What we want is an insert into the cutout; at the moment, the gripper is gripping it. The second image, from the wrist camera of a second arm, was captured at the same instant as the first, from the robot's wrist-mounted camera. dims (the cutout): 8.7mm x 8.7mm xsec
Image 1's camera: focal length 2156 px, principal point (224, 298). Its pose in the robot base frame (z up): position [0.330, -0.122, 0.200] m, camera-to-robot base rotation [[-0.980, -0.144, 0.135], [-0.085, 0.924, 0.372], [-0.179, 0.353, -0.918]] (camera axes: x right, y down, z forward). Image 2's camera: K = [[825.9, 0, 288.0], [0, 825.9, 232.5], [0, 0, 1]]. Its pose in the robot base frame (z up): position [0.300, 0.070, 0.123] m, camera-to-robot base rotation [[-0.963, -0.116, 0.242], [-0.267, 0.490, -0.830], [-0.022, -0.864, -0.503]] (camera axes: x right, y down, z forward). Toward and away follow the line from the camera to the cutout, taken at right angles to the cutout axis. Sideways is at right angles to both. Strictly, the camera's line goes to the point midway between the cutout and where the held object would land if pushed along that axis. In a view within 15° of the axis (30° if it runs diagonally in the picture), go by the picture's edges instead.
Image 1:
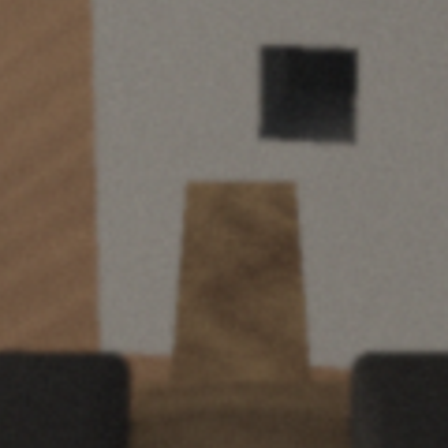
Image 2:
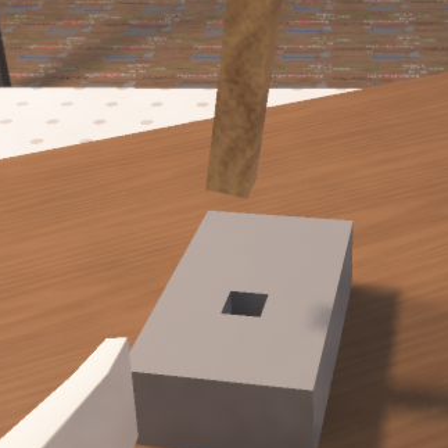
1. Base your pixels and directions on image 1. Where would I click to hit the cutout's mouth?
(307, 94)
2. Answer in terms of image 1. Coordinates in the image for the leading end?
(241, 233)
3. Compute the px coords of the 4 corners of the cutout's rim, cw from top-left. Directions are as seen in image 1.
(258, 43), (358, 48), (356, 144), (258, 139)
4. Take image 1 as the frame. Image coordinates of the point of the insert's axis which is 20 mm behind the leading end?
(240, 330)
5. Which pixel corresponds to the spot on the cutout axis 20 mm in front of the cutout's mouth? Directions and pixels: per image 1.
(271, 162)
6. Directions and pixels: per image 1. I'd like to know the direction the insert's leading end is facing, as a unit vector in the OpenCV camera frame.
[0.01, -0.35, 0.94]
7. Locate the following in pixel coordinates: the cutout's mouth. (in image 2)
(245, 303)
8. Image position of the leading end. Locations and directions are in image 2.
(231, 185)
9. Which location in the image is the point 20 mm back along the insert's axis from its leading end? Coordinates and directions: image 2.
(243, 90)
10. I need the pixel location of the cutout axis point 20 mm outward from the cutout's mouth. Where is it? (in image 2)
(240, 223)
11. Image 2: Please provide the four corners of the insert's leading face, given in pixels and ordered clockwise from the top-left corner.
(216, 171), (256, 180), (246, 198), (205, 189)
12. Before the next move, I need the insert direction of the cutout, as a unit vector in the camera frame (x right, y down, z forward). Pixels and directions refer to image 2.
[0.02, 0.86, 0.50]
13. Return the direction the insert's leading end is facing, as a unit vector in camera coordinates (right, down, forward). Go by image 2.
[-0.15, 0.84, 0.52]
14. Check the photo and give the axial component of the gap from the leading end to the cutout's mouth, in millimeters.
30.2
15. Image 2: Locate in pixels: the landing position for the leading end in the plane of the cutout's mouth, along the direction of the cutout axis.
(239, 310)
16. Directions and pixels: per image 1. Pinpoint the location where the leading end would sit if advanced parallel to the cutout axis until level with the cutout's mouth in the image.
(299, 121)
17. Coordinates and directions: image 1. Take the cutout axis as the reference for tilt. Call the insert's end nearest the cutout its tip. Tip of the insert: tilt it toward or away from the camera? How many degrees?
Toward, 5°
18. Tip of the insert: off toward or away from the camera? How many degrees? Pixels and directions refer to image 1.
Away, 5°
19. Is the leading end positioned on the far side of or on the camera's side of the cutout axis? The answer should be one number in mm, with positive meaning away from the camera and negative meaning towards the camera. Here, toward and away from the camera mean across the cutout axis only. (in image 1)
2.5
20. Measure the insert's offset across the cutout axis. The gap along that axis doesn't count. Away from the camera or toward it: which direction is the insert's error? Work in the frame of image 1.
Away from the camera.
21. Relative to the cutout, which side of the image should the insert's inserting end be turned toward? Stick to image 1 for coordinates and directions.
Right
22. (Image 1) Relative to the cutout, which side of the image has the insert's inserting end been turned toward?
Left
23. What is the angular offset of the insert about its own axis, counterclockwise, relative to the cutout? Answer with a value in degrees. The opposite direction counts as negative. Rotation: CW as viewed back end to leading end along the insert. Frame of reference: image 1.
0
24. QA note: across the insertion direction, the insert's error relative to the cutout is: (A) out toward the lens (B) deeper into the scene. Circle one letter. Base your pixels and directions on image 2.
A
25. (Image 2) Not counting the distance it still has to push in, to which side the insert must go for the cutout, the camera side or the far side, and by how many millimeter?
To the far side, 2.2 mm.
